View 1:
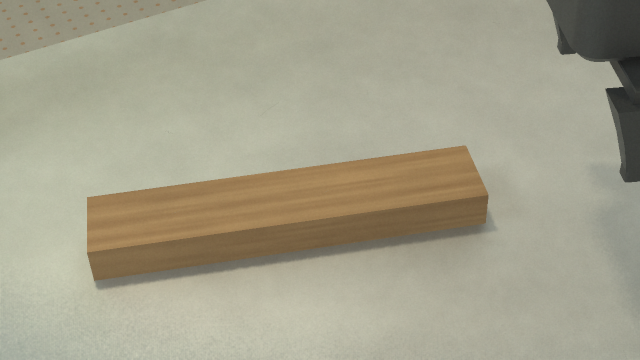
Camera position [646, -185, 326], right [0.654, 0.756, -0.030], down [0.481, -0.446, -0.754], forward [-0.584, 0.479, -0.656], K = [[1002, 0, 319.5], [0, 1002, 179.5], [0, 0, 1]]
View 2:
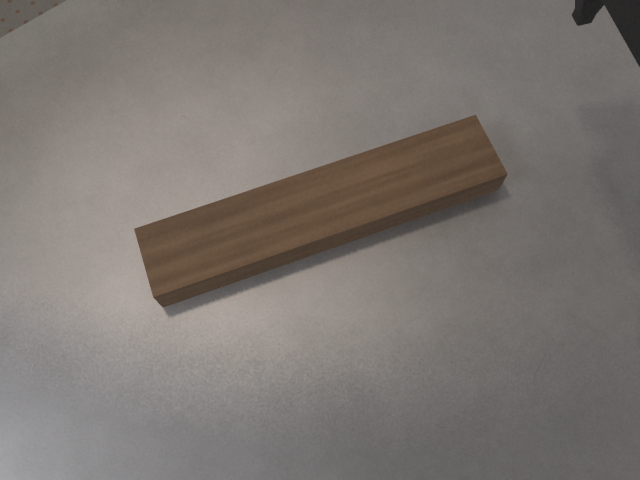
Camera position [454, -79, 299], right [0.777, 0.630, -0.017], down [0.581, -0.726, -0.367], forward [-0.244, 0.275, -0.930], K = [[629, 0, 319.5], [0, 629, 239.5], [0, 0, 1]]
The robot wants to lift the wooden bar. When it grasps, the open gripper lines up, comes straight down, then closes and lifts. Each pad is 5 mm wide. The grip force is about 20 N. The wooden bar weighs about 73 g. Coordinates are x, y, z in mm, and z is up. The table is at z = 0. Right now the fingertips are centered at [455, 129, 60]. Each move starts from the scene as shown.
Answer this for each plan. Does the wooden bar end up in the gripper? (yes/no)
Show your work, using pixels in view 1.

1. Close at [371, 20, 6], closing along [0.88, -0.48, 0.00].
Open fingertips: [272, 162] and [307, 282]
Their height above the table: 6 mm
Way in: clear.
The fingers overlap it by 12 mm from their tips.
Width at the pads: 36 mm
Once gripped, the pads press on it head-on.
Weight: about 73 g
Center of mass: [287, 210], 1 mm horizontally from the middle of where it's gripped
The pads can hold that.
Answer: yes

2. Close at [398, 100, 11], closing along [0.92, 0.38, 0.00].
Open fingertips: [370, 139] and [532, 185]
Their height above the table: 11 mm
Way in: clear.
The fingers overlap it by 7 mm from their tips.
They meet a corner or a slope.
That's too steep for friction to hold.
Answer: no

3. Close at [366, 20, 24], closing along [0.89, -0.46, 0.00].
Open fingertips: [262, 129] and [300, 246]
Their height above the table: 24 mm
Way in: clear.
Between the pads: nothing. They close 6 mm short of it.
Answer: no

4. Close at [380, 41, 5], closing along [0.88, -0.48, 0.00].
Open fingertips: [315, 154] and [355, 271]
Their height above the table: 5 mm
Way in: clear.
The fingers overlap it by 13 mm from their tips.
Width at the pads: 36 mm
Once gripped, the pads press on it head-on.
Weight: about 73 g
Center of mass: [287, 210], 23 mm horizontally from the middle of where it's gripped
The pads can hold that.
Answer: yes

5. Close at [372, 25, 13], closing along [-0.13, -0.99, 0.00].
Open fingertips: [217, 239] and [370, 168]
Their height above the table: 13 mm
Way in: a finger hits the wooden bar at [200, 233].
Answer: no

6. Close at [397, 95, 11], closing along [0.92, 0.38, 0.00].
Open fingertips: [363, 143] and [525, 189]
Their height above the table: 11 mm
Way in: clear.
The fingers overlap it by 7 mm from their tips.
They meet a corner or a slope.
That's too steep for friction to hold.
Answer: no

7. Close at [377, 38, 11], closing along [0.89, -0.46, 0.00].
Open fingertips: [304, 145] and [347, 261]
Their height above the table: 11 mm
Way in: clear.
The fingers overlap it by 7 mm from their tips.
Width at the pads: 36 mm
Once gripped, the pads press on it head-on.
Weight: about 73 g
Center of mass: [287, 210], 18 mm horizontally from the middle of where it's gripped
The pads can hold that.
Answer: yes

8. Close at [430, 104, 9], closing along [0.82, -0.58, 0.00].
Open fingertips: [484, 139] and [526, 257]
Their height above the table: 9 mm
Way in: clear.
Between the pads: nothing. They close 8 mm to the side of it.
Answer: no
